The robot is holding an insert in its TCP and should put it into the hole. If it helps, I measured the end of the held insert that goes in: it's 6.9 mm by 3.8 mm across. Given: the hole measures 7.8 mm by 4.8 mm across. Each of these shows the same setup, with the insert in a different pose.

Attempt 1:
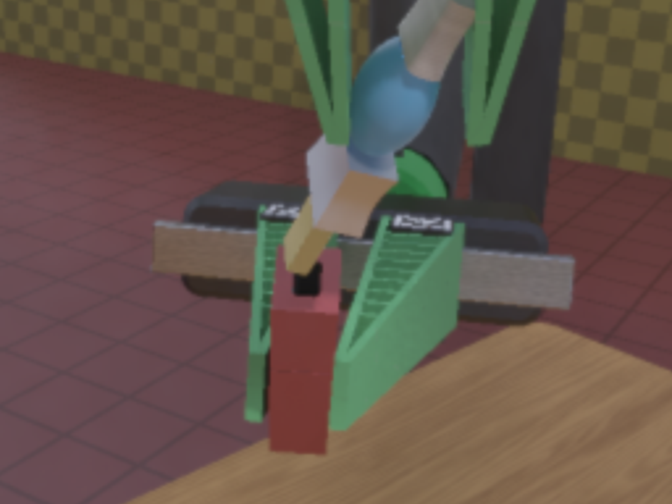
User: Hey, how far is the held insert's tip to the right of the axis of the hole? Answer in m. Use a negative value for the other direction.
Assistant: -0.0021
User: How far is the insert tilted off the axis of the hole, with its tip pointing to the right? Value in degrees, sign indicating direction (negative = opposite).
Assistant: -20
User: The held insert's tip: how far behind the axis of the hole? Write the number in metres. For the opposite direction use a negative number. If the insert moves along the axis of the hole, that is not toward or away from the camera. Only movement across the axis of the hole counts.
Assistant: -0.0008

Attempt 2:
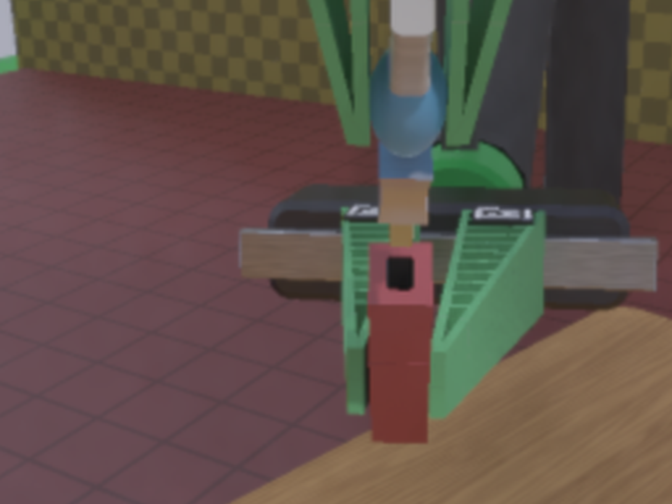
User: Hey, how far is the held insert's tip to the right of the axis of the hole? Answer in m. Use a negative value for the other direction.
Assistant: 0.0000
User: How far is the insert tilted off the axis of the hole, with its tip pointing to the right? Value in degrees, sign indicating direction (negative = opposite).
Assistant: -1
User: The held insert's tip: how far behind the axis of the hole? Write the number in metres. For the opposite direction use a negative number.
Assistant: 0.0013

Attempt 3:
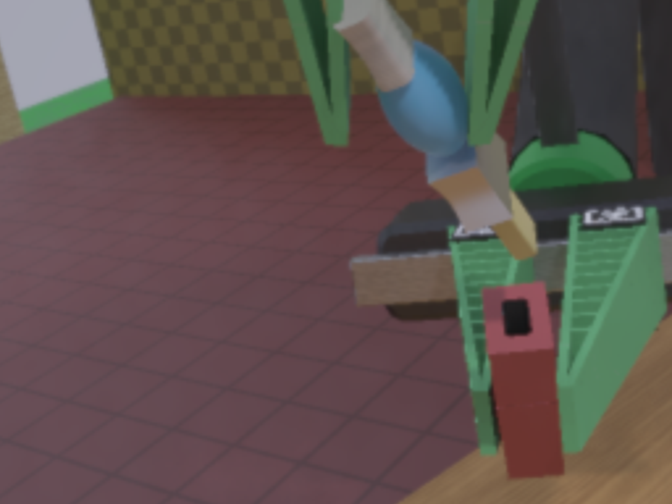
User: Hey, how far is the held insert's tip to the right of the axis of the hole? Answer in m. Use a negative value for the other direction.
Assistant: 0.0027
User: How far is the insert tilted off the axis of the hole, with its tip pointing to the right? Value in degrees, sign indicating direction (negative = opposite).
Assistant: 18
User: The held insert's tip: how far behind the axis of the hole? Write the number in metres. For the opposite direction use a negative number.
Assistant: 0.0019
